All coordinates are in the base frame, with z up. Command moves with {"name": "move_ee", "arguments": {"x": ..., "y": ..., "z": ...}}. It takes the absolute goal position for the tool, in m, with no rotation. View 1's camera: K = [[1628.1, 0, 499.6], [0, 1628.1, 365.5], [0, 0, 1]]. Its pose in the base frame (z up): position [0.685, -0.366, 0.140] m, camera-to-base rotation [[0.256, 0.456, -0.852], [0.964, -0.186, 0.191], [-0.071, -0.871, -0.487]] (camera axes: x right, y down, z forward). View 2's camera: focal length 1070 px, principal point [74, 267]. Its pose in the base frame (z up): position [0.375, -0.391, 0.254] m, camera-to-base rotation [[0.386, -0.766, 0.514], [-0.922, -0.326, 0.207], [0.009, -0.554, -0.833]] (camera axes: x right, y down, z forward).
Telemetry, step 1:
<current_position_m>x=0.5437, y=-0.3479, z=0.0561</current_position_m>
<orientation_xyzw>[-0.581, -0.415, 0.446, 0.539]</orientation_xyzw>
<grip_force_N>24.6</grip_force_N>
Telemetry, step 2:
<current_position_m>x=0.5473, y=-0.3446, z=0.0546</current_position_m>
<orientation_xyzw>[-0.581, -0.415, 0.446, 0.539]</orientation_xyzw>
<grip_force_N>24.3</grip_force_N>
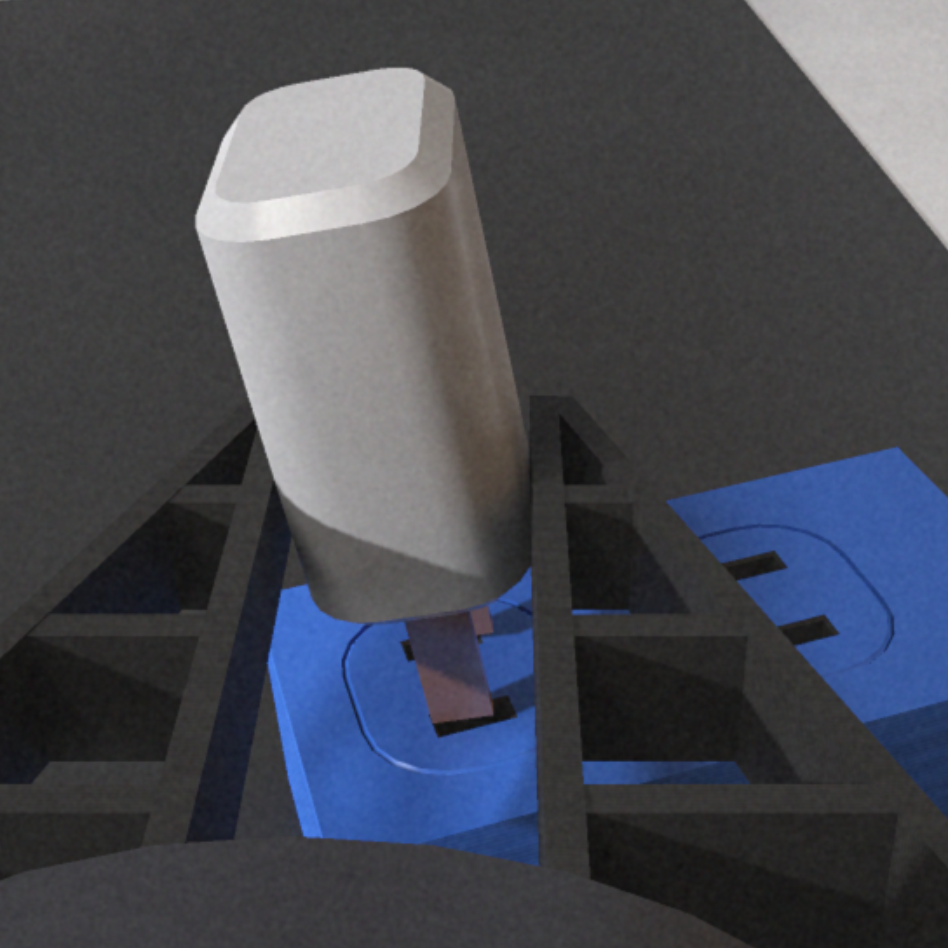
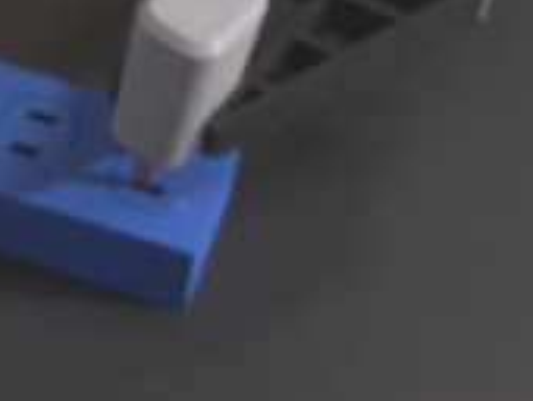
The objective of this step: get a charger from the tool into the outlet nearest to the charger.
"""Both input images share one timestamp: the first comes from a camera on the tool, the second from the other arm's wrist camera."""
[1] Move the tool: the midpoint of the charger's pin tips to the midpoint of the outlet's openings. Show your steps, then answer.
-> Now at x=0.5473, y=-0.3446, z=0.0546
Move by x=-0.0005, y=-0.0008, z=-0.0007
x: 0.5473 - 0.0005 = 0.5468
y: -0.3446 - 0.0008 = -0.3454
z: 0.0546 - 0.0007 = 0.0539
Answer: {"name": "move_ee", "arguments": {"x": 0.5468, "y": -0.3454, "z": 0.0539}}
